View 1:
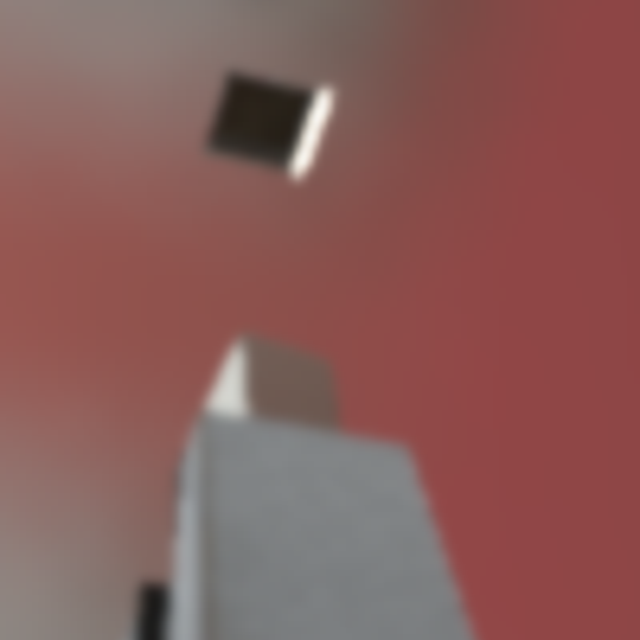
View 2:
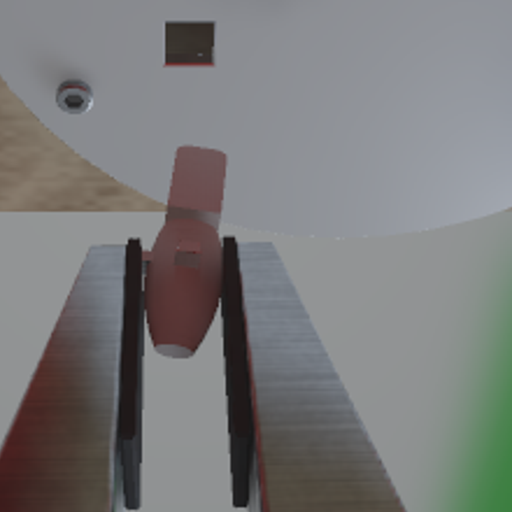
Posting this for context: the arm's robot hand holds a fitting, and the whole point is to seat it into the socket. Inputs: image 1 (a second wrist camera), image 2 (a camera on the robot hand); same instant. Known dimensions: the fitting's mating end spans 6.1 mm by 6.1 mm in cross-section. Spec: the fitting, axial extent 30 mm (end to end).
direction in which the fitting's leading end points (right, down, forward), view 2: [0.10, -0.59, 0.80]
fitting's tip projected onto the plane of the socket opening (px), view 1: (260, 133)
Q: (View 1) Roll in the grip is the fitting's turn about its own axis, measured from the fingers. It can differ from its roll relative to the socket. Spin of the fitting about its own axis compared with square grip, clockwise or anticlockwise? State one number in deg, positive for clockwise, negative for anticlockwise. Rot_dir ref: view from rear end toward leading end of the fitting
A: 7
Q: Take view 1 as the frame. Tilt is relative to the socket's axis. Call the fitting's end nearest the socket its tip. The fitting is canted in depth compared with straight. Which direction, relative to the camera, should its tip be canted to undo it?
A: Toward the camera
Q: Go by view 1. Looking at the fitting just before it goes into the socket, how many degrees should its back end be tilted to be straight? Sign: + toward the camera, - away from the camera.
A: -6°
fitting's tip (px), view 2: (200, 159)
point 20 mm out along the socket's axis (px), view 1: (269, 293)
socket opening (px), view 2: (189, 43)
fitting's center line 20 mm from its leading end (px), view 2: (184, 277)
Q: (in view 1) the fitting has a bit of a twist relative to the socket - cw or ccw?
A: cw
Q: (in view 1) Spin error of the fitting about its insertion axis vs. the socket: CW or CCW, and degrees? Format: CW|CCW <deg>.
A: CW 6
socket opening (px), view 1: (264, 124)
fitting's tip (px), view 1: (266, 367)
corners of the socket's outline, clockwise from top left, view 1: (231, 74), (323, 96), (296, 171), (206, 151)
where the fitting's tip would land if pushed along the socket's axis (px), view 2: (195, 44)
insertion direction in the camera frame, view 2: [-0.02, -0.59, 0.81]
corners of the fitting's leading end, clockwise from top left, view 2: (186, 145), (218, 149), (214, 174), (182, 169)
